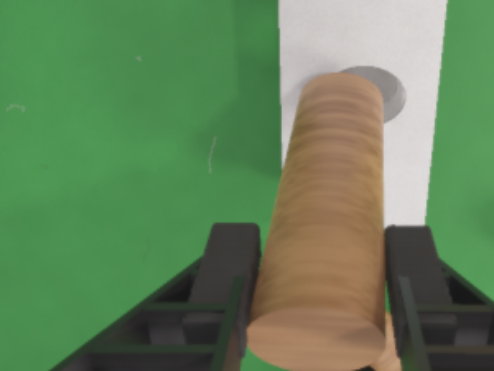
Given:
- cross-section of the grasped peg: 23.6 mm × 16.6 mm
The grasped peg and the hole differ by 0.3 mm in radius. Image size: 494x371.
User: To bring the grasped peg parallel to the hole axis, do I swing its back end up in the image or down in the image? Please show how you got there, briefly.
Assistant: Tip at (341, 101)
50 mm back along its center line: (330, 204)
If it were straight, that would be at (348, 149)
The difference has a component of 57.3 px down in the image
At about 4.59 px/mm, that's 57.3 / 4.59 = 12.5 mm
Its back end leans asin(12.5 / 50) = 14° that way, so its tip points up in the image
Answer: Up

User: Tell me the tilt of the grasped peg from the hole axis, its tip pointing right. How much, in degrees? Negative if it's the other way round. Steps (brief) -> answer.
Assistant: Tip at (341, 101)
50 mm back along its center line: (330, 204)
If it were straight, that would be at (348, 149)
The difference has a component of 18.6 px left
At about 4.74 px/mm, that's 18.6 / 4.74 = 3.9 mm
Its back end leans asin(3.9 / 50) = 4° that way, so its tip points right
Answer: 4

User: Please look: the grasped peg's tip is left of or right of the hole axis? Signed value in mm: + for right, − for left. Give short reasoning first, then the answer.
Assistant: Tip at (341, 101), hole at (364, 97)
Gap along the axis ≈ 5.3 mm
Pushed straight in, it lands at (340, 97)
Its miss has a component of 24.0 px left
Scale that way ≈ 3.46 px/mm
Offset = 24.0 / 3.46 = 6.9 mm
Answer: -6.9

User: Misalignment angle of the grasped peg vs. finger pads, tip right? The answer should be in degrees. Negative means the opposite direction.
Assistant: 4

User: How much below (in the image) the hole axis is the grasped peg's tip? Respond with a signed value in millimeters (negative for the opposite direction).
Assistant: 0.1
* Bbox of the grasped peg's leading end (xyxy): [299, 72, 382, 128]
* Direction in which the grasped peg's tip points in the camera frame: [0.03, -0.68, 0.74]
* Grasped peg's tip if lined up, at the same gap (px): (365, 100)
